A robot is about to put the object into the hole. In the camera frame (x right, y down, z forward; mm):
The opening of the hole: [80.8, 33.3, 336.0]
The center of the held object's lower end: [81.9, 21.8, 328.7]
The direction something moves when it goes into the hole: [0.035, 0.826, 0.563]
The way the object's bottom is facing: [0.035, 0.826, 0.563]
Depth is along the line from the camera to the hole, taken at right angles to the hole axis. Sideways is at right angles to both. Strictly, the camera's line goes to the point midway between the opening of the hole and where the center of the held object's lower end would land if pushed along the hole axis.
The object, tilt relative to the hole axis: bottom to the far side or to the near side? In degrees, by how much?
0 degrees
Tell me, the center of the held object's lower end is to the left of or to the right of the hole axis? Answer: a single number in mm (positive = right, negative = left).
1.4
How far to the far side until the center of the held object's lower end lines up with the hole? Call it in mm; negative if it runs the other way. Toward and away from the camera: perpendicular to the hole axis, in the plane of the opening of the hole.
-0.8
